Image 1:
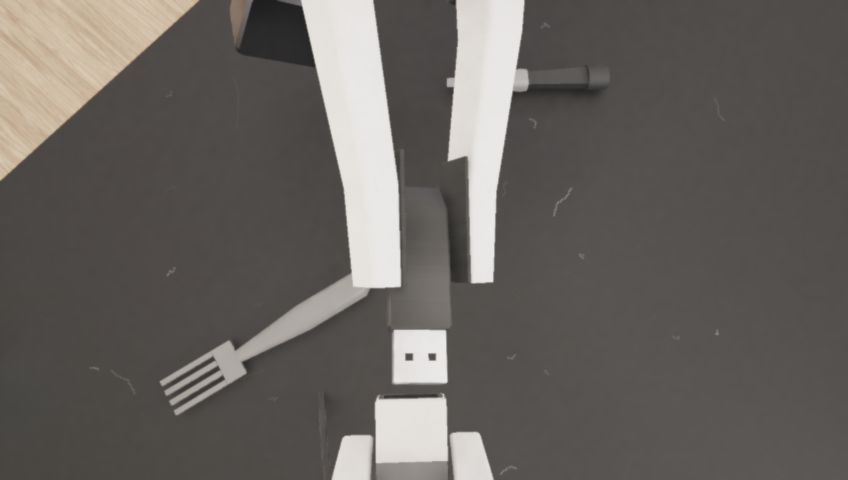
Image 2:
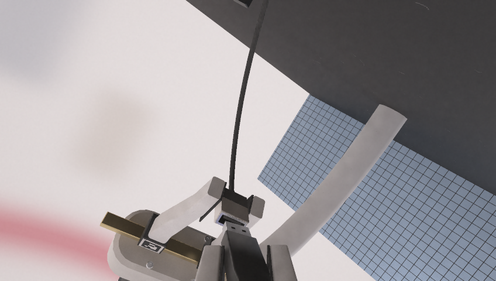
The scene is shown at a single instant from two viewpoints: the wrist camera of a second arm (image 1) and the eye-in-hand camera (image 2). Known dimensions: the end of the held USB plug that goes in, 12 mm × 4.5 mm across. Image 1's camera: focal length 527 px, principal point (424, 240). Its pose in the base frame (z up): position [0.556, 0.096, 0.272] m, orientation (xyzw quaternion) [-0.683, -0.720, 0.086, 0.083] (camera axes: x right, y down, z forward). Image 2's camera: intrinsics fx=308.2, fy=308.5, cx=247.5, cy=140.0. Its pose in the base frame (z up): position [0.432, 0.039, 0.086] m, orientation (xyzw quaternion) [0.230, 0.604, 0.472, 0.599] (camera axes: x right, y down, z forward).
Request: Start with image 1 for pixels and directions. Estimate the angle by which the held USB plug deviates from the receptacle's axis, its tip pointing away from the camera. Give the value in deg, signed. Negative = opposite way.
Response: -12

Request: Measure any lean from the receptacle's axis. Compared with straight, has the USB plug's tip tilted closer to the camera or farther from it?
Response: Closer to the camera.

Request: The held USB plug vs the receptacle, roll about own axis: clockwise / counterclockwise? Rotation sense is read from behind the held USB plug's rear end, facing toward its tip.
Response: Counterclockwise

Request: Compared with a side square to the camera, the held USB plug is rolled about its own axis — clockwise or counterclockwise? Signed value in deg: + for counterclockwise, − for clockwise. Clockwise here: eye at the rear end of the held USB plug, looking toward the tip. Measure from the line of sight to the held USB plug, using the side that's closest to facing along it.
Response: 9

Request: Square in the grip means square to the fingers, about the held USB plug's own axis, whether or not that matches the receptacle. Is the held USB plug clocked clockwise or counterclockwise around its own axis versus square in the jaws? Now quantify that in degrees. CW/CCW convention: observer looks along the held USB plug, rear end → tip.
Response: Clockwise, 21°

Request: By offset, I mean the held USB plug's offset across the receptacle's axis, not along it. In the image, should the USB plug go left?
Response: Yes
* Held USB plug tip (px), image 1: (419, 383)
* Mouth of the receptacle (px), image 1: (410, 396)
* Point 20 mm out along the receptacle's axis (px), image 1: (409, 307)
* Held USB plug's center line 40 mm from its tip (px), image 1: (417, 218)
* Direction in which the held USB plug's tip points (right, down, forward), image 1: [0.02, 0.95, -0.33]
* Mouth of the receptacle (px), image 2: (231, 223)
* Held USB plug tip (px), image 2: (235, 228)
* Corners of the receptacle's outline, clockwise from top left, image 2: (222, 214), (245, 224), (240, 231), (217, 221)
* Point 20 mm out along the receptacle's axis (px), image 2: (231, 251)
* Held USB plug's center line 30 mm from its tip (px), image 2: (245, 263)
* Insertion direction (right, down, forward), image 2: [-0.06, -0.35, 0.94]
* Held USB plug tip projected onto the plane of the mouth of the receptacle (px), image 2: (235, 224)
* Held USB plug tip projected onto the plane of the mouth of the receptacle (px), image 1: (420, 396)
